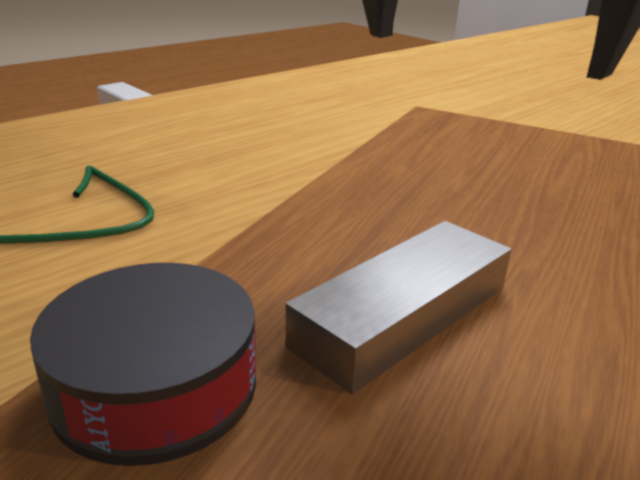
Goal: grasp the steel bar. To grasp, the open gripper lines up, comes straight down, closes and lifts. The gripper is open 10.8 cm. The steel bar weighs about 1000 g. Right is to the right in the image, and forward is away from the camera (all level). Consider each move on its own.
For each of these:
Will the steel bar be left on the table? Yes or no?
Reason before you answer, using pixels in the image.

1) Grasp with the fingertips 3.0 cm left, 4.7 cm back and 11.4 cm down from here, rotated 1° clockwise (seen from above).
Open fingertips: [323, 266] and [502, 357]
Their height above the table: 0.6 cm
Way in: clear.
The fingers overlap it by 1.9 cm from their tips.
Width at the pads: 4.2 cm
Once gripped, the pads press on it head-on.
Weight: about 1000 g
Center of mass: [405, 294], 0.2 cm horizontally from the middle of where it's gripped
The pads can hold that.
Answer: No

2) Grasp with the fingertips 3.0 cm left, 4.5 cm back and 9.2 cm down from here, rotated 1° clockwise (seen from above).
Open fingertips: [324, 229] and [508, 313]
Their height above the table: 2.8 cm
Way in: clear.
Between the pads: nothing. They close 0.3 cm short of it.
Answer: Yes

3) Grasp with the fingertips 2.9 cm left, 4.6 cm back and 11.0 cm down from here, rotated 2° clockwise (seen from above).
Open fingertips: [327, 258] and [504, 348]
Their height above the table: 1.0 cm
Way in: clear.
The fingers overlap it by 1.5 cm from their tips.
Width at the pads: 4.2 cm
Once gripped, the pads press on it head-on.
Weight: about 1000 g
Center of mass: [405, 294], 0.1 cm horizontally from the middle of where it's gripped
The pads can hold that.
Answer: No
